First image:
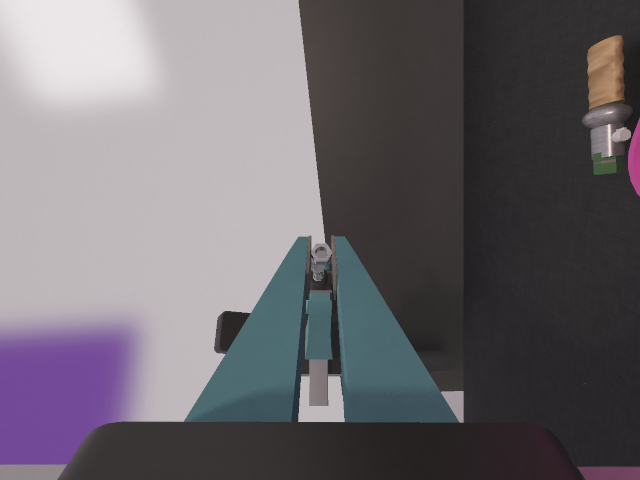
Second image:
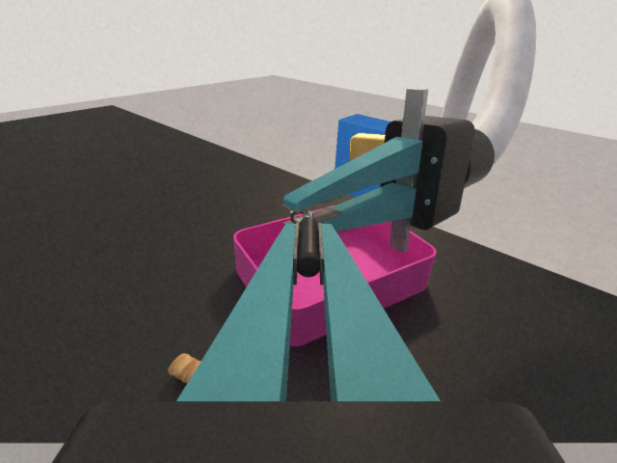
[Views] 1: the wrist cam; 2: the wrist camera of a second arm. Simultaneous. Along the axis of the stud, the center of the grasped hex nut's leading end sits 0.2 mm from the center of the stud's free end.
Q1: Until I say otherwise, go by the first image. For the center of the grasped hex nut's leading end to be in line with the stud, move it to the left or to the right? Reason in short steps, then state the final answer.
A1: Leading end at [321, 256], stud at [318, 267]
Gap along the axis ≈ 0.2 mm
Pushed straight on, it lands at [321, 256]
Its miss has a component of 2.7 px to the right
Scale that way ≈ 1.95 px/mm
Offset = 2.7 / 1.95 = 1.4 mm
=> left
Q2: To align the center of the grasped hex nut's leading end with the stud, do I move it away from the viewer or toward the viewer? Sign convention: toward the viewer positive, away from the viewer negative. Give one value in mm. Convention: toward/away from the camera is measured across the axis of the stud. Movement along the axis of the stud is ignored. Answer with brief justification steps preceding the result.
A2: The first image: leading end at [321, 256], stud at [318, 267]
The second image: leading end at [298, 217], stud at [308, 215]
Let g be the gap along the axis, d the offset away from the first image's camera, and s the offset to the right in the first image
s ≈ 1.4 mm
In the first image it looks 5.8 mm out along the axis: 0.32 g + 0.95 d - 0.01 s = 5.8
In the second image it looks -1.4 mm out along the axis: 0.37 g - 0.03 d - 0.93 s = -1.4
Solving: g = 0.2 mm, d = 6.0 mm
=> 6.0
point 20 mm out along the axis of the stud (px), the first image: [318, 253]
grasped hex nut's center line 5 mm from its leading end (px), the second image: [298, 214]
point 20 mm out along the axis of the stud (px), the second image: [308, 203]
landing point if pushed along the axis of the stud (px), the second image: [298, 217]
